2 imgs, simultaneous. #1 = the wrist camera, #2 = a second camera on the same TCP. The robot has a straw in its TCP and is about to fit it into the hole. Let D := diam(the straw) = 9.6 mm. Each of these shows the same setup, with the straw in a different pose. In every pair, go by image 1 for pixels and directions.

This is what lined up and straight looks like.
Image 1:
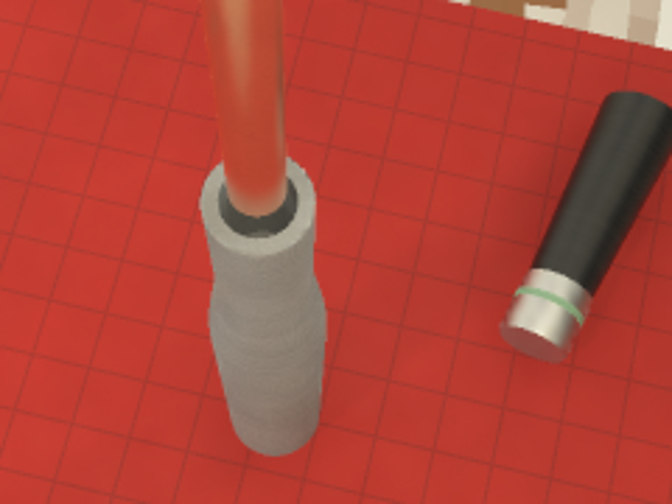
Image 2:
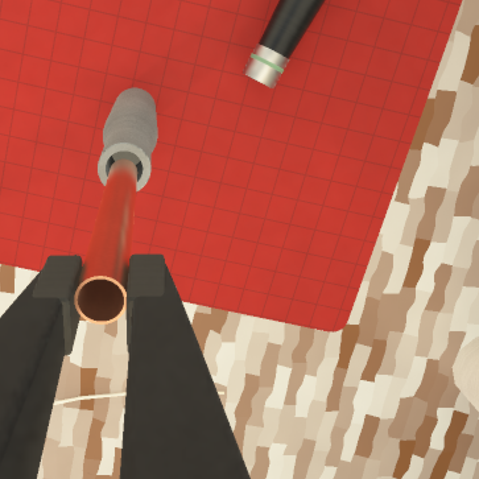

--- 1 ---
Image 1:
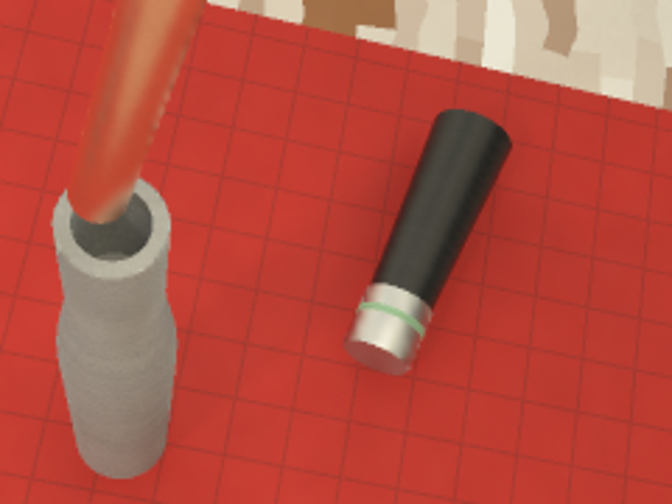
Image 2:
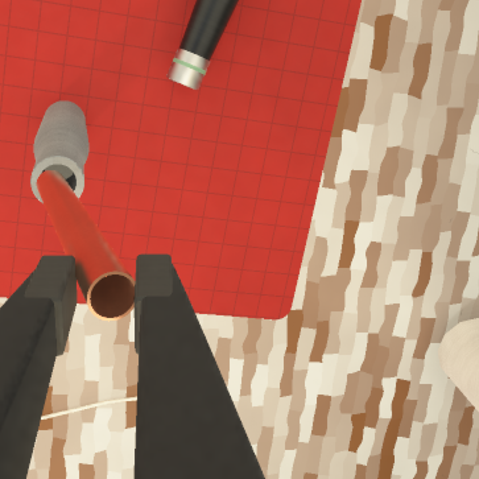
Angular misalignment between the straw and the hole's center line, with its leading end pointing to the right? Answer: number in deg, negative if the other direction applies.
-9
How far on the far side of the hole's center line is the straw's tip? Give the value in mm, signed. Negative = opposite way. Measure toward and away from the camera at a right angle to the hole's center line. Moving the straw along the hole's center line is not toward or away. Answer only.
1.6
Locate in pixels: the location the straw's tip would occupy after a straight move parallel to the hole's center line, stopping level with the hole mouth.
x=99, y=214
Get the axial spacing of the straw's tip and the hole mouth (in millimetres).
7.6

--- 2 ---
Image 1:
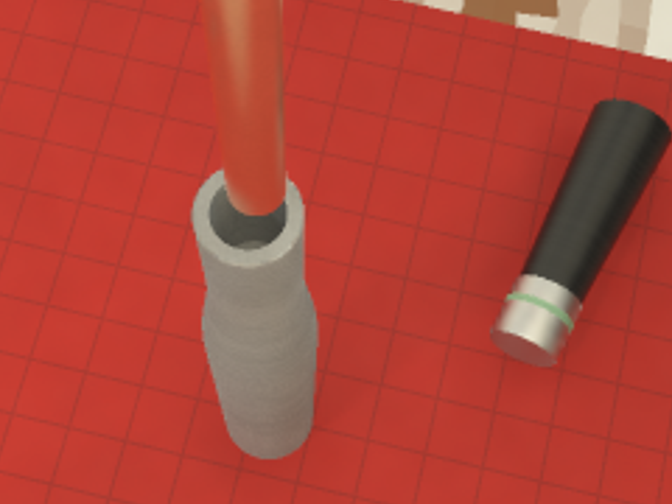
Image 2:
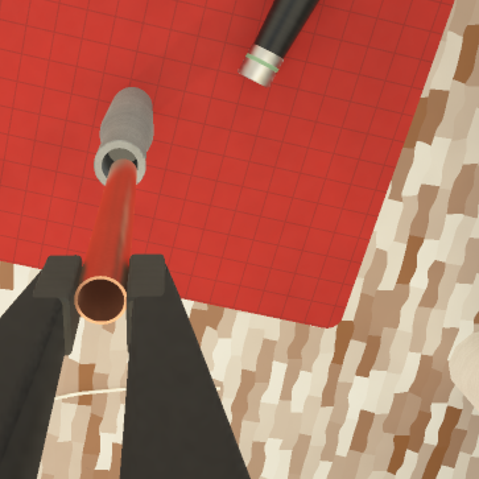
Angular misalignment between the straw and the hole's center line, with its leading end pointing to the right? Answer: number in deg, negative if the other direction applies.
0
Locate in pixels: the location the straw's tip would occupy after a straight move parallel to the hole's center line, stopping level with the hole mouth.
x=258, y=212
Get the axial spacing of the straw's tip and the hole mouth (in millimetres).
10.2

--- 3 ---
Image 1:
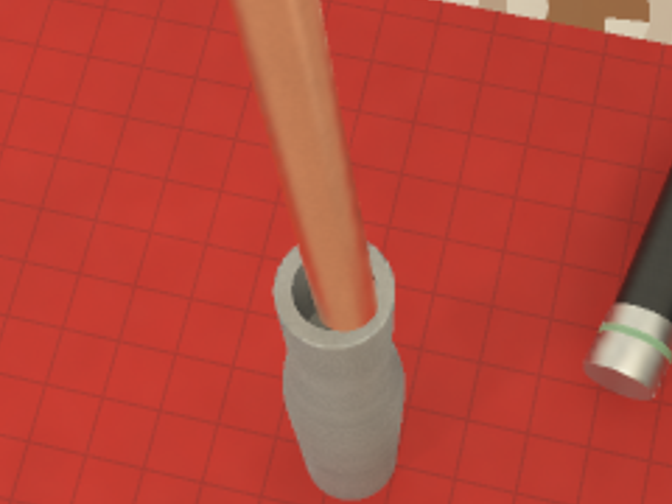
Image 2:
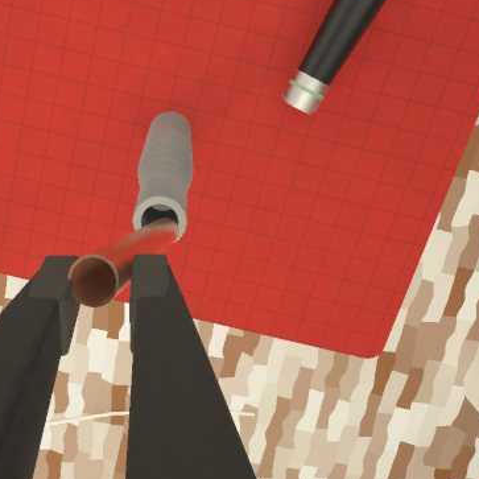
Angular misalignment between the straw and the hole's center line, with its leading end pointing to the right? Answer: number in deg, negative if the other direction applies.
5
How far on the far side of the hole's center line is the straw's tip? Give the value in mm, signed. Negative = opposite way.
-3.0
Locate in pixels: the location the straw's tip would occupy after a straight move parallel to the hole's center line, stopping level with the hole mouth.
x=347, y=307
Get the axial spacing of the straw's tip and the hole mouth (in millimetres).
1.6

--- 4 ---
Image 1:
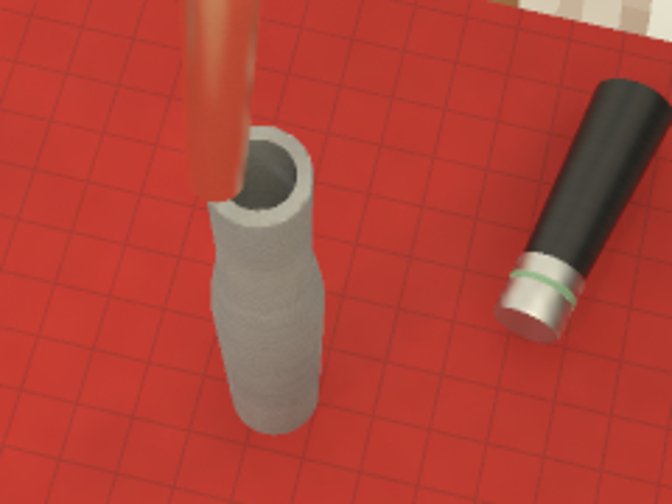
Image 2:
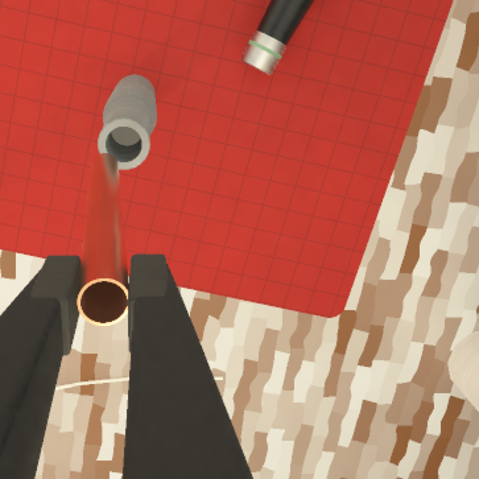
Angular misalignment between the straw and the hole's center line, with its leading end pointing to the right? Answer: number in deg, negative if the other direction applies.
-4
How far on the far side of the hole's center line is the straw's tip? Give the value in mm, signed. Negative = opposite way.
-4.4
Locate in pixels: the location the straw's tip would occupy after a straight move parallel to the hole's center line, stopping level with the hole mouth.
x=221, y=203
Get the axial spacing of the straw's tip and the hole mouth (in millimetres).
11.8
